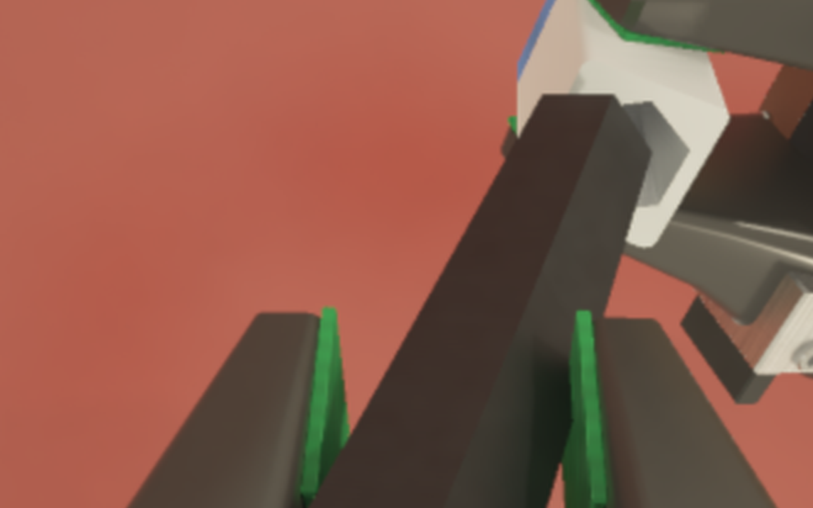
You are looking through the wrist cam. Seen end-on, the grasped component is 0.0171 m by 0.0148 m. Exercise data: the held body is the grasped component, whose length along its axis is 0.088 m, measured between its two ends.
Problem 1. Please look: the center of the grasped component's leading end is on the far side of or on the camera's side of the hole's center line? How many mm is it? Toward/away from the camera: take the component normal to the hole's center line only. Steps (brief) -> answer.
Tip at x=580, y=151, hole at x=620, y=158
Gap along the axis ≈ 4.8 mm
Pushed straight in, it lands at x=578, y=132
Its miss has a component of 31.9 px towards the camera
Scale that way ≈ 7.03 px/mm
Offset = 31.9 / 7.03 = 4.5 mm
Answer: Camera's side, 4.5 mm
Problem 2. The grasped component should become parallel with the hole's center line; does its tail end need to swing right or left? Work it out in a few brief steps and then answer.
Tip at x=580, y=151
50 mm back along its center line: x=478, y=389
If it were straight, that would be at x=610, y=442
The difference has a component of 122.0 px left
At about 11.98 px/mm, that's 122.0 / 11.98 = 10.2 mm
Its tail end leans asin(10.2 / 50) = 12° that way, so its tip points right
Answer: Right
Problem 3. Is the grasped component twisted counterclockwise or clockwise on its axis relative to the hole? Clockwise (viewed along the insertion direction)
Clockwise
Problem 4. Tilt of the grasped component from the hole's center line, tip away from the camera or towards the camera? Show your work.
Tip at x=580, y=151
50 mm back along its center line: x=478, y=389
If it were straight, that would be at x=610, y=442
The difference has a component of 54.9 px towards the camera
At about 8.99 px/mm, that's 54.9 / 8.99 = 6.1 mm
Its tail end leans asin(6.1 / 50) = 7° that way, so its tip points away from the camera
Answer: Away
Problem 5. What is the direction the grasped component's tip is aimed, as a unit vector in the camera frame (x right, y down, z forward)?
[0.29, -0.48, 0.83]
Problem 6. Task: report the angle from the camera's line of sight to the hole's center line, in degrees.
30°
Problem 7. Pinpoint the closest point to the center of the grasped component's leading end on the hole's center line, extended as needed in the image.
x=623, y=178
